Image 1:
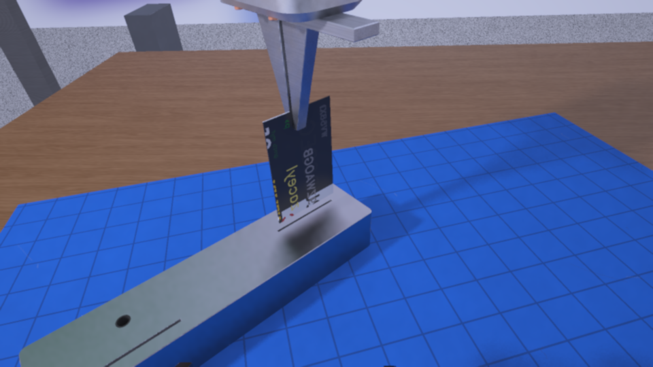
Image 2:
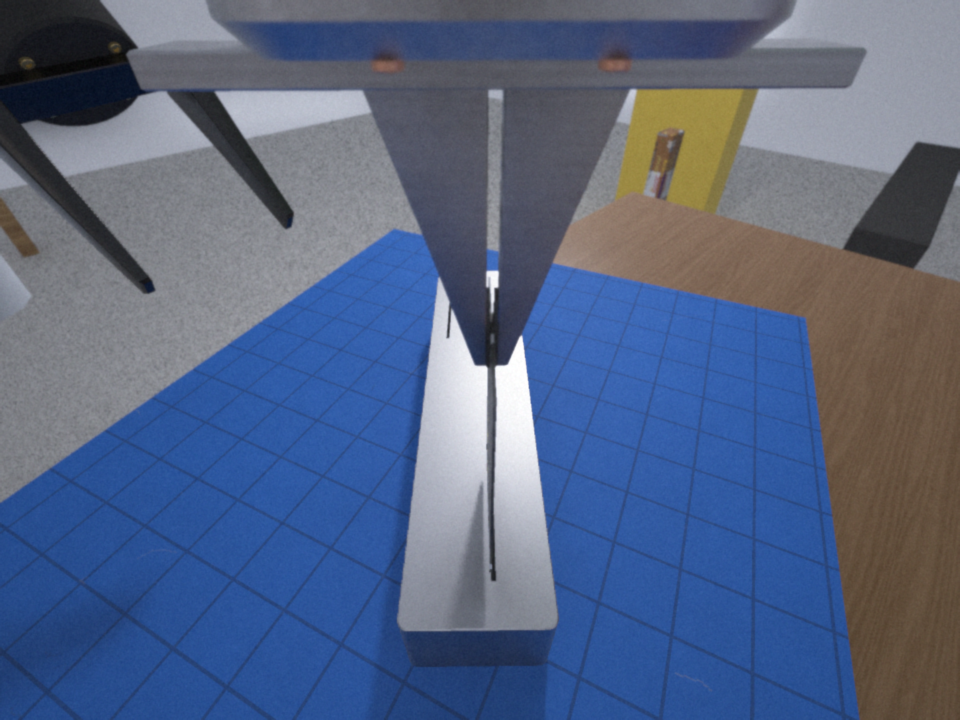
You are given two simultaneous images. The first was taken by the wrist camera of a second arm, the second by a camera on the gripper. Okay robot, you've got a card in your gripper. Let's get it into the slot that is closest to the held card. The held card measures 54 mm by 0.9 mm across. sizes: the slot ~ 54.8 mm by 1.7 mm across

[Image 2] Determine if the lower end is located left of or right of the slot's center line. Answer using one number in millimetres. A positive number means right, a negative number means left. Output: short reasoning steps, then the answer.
Lower end at (488, 503), slot at (491, 511)
Gap along the axis ≈ 8.1 mm
Pushed straight in, it lands at (488, 514)
Its miss has a component of 3.0 px left
Scale that way ≈ 2.46 px/mm
Offset = 3.0 / 2.46 = 1.2 mm
=> -1.2
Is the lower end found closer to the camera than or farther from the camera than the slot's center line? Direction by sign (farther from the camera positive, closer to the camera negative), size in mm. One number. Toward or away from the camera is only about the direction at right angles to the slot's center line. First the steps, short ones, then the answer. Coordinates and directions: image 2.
Image 2: lower end at (488, 503), slot at (491, 511)
Image 1: lower end at (307, 207), slot at (306, 214)
Let g be the gap along the axis, d the offset away from image 2's camera, and s the offset to the right in image 2
s ≈ -1.2 mm
In image 2 it looks 3.1 mm out along the axis: 0.51 g + 0.86 d + 0.01 s = 3.1
In image 1 it looks 5.7 mm out along the axis: 0.74 g - 0.35 d + 0.57 s = 5.7
Solving: g = 8.1 mm, d = -1.2 mm
=> -1.2
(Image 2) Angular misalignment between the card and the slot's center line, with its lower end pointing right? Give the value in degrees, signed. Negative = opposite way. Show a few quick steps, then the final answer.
Lower end at (488, 503)
50 mm back along its center line: (490, 417)
If it were straight, that would be at (490, 417)
The difference has a component of 0.0 px left
At about 3.12 px/mm, that's 0.0 / 3.12 = 0.0 mm
Its back end leans asin(0.0 / 50) = 0° that way
=> 0
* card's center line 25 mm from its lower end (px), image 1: (305, 182)
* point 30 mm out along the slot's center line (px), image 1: (303, 185)
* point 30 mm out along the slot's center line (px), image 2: (492, 467)
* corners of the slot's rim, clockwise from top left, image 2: (487, 458), (491, 458), (496, 579), (491, 579)
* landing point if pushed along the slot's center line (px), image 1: (308, 214)
